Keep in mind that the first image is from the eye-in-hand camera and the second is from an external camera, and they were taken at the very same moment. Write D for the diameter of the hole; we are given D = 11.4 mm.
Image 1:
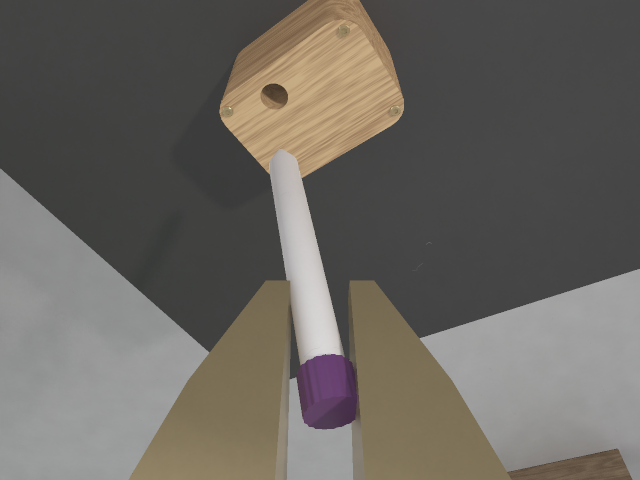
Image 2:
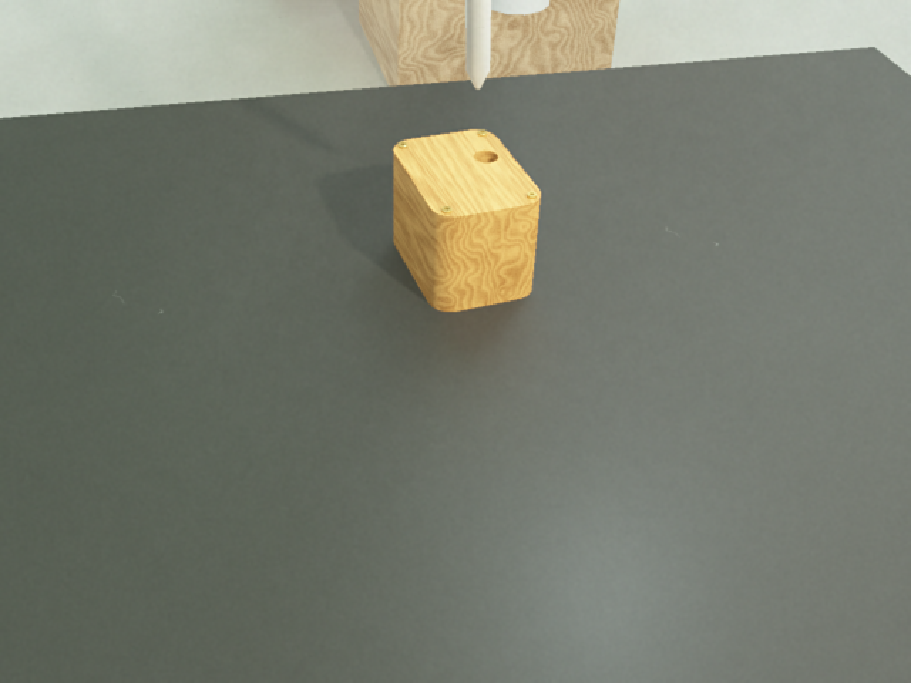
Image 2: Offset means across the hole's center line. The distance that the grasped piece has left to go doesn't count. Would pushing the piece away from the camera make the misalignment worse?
No

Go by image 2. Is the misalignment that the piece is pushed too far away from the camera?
No

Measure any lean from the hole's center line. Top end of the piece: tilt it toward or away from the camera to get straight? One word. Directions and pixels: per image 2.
away

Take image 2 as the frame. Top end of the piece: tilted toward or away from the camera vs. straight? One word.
toward

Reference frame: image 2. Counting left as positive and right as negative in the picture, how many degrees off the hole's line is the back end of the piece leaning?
2°

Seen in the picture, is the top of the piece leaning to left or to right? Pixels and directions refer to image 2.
left
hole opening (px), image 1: [274, 96]
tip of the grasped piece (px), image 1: [280, 151]
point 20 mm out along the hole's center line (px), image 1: [270, 119]
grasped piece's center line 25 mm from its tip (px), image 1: [288, 191]
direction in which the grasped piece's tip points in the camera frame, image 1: [-0.16, -0.65, 0.74]
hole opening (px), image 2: [486, 156]
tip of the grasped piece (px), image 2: [477, 87]
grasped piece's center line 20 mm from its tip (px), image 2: [478, 47]
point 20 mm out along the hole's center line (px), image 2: [488, 116]
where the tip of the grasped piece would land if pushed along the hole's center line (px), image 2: [474, 159]
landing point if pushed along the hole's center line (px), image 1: [285, 107]

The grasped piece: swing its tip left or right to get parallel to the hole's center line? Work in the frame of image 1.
right
